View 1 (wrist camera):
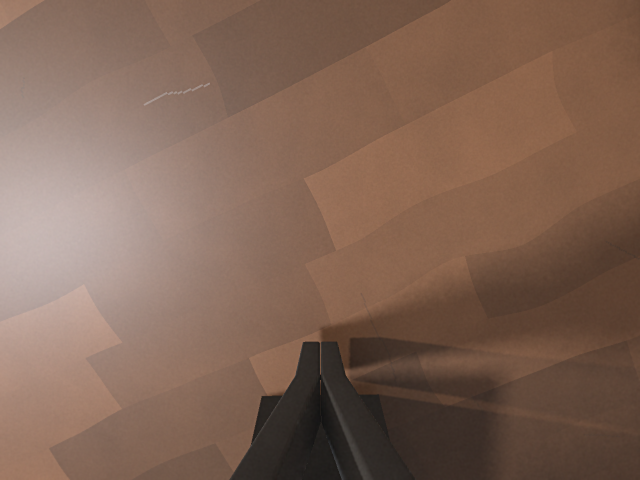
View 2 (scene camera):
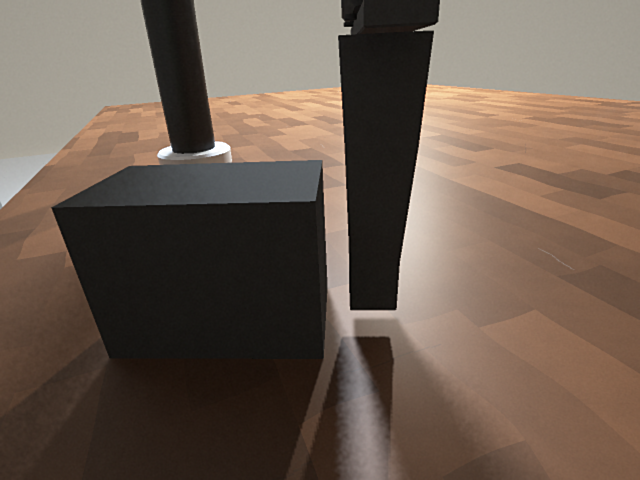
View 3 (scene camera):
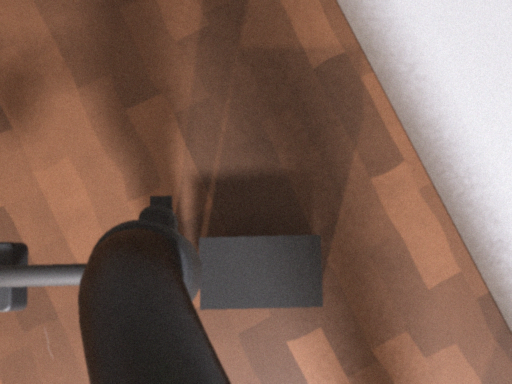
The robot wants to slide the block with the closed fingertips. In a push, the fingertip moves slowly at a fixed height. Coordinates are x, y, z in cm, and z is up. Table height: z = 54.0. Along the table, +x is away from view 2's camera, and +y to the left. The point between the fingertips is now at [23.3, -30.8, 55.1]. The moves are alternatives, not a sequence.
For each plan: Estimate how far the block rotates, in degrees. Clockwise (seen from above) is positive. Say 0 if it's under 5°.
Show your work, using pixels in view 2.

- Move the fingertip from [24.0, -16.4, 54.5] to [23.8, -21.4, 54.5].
Center of mass: [219, 255]
Path: [97, 311] to [189, 311]
The line of the push goes through the center of mass.
That leaves almost no lever to turn it.
Answer: 0

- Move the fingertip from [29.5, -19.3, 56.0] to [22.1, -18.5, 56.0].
Center of mass: [219, 255]
Path: [180, 238] to [109, 309]
Looking along the push, its line passes 4.8 cm right of the center of mass.
Pushing on the right turns it counterclockwise.
Answer: -48
